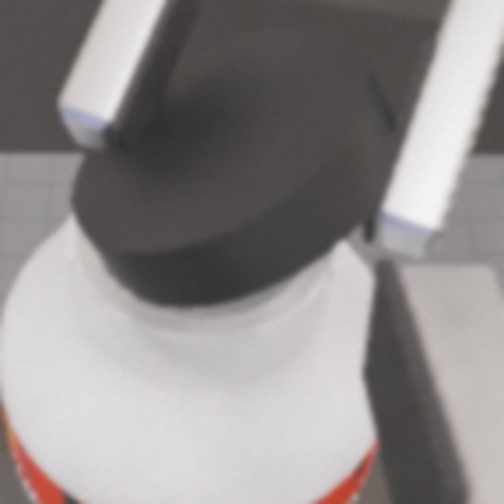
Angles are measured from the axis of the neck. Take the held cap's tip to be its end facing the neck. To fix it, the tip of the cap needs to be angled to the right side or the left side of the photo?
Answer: It needs to be angled to the left side.

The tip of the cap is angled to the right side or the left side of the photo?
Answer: It is angled to the right side.

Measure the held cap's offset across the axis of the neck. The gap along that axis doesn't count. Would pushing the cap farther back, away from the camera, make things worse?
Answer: No

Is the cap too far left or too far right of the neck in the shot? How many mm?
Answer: Right, 7.7 mm

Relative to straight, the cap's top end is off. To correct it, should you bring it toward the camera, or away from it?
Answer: toward

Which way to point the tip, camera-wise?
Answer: Away from the camera.

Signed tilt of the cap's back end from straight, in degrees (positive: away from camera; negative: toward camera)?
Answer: +11°
